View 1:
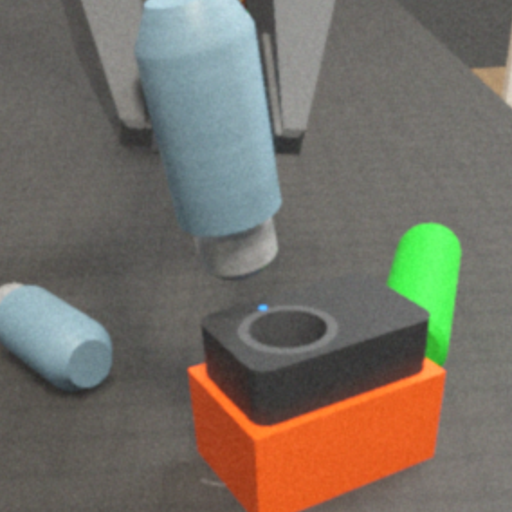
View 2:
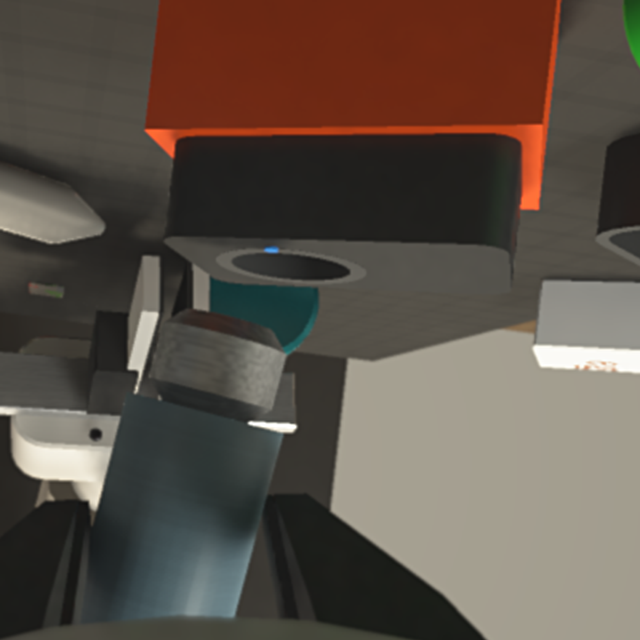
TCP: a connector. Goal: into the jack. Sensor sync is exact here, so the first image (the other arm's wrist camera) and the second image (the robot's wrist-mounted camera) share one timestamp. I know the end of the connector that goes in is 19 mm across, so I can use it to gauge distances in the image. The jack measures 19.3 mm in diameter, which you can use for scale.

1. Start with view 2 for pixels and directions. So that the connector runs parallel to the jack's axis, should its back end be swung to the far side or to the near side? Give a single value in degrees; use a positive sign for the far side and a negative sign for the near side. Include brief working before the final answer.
If it were straight, the connector would be seen about 81° from end-on
It's seen about 85° from end-on
Its back end leans 85 - 81 = 4° to the far side, so its tip points to the near side
=> -4

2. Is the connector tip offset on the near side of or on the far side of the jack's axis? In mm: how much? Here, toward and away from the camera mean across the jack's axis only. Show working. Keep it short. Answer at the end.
View 2: tip at [229, 320], jack at [290, 267]
View 1: tip at [240, 266], jack at [287, 328]
Let g be the gap along the axis, d the offset away from view 2's camera, and s the offset to the right in view 2
s ≈ -8.4 mm
In view 2 it looks 8.6 mm out along the axis: 0.98 g + 0.21 d + 0.01 s = 8.6
In view 1 it looks 15.0 mm out along the axis: 0.89 g - 0.45 d + 0.11 s = 15.0
Solving: g = 11.5 mm, d = -12.5 mm
=> 12.5 mm to the near side

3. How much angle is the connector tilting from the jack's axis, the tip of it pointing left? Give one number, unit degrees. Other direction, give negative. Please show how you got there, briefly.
Tip at [229, 320]
30 mm back along its center line: [177, 515]
If it were straight, that would be at [206, 521]
The difference has a component of 29.2 px left
At about 6.69 px/mm, that's 29.2 / 6.69 = 4.4 mm
Its back end leans asin(4.4 / 30) = 8° that way, so its tip points right
=> -8

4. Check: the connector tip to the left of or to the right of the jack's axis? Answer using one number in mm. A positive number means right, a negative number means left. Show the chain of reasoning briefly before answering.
Tip at [229, 320], jack at [290, 267]
Gap along the axis ≈ 11.5 mm
Pushed straight in, it lands at [238, 243]
Its miss has a component of 54.6 px left
Scale that way ≈ 6.48 px/mm
Offset = 54.6 / 6.48 = 8.4 mm
=> -8.4
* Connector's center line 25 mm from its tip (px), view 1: [219, 161]
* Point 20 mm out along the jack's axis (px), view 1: [286, 246]
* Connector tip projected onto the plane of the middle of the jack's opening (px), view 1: [243, 310]
